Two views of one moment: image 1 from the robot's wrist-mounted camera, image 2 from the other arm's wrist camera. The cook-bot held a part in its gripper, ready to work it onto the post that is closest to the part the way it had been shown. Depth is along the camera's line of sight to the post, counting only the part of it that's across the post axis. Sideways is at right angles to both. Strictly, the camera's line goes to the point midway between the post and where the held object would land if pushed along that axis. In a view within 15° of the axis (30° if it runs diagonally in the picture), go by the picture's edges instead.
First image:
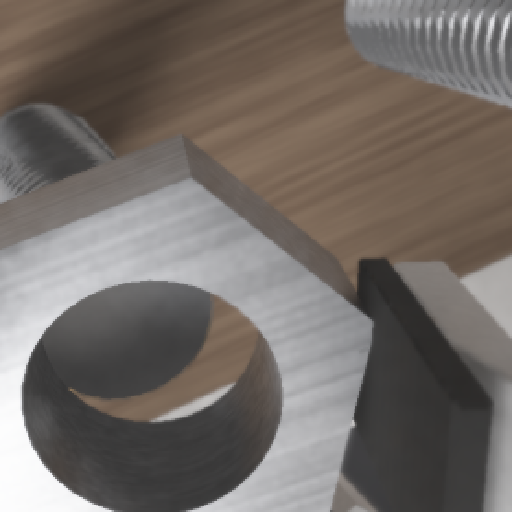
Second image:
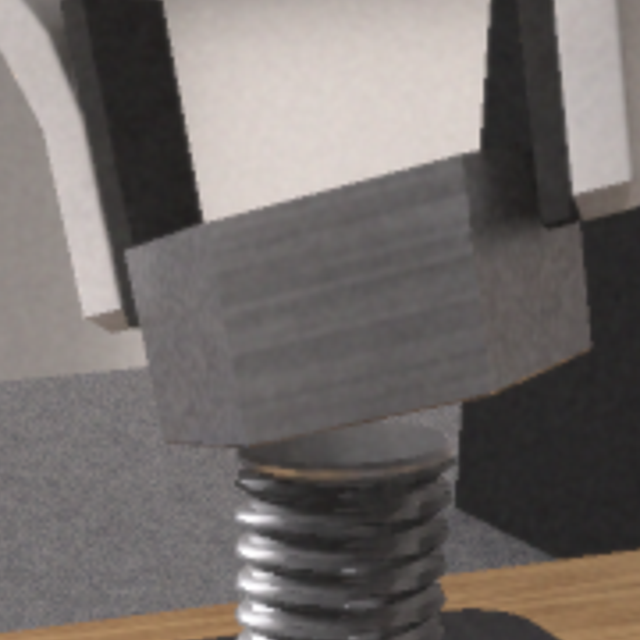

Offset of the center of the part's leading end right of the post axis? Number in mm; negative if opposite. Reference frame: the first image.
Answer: 2.0

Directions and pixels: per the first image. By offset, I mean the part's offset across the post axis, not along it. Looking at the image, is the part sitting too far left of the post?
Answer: No

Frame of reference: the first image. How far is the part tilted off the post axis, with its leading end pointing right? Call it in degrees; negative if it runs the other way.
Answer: 11

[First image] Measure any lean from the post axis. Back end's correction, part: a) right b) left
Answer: a
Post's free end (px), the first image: (121, 314)
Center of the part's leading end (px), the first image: (150, 324)
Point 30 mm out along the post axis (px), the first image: (201, 463)
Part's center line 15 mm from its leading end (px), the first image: (152, 392)
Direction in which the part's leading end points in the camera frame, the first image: [-0.03, -0.34, 0.94]
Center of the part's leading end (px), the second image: (368, 399)
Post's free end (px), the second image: (343, 440)
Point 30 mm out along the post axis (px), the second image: (355, 59)
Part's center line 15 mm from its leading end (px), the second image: (340, 219)
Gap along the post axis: 3.6 mm
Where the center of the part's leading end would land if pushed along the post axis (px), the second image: (366, 441)
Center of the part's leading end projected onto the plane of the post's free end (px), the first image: (142, 310)

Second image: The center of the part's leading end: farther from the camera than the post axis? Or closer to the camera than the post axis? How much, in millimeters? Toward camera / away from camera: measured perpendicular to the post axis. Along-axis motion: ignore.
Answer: Closer, 0.6 mm
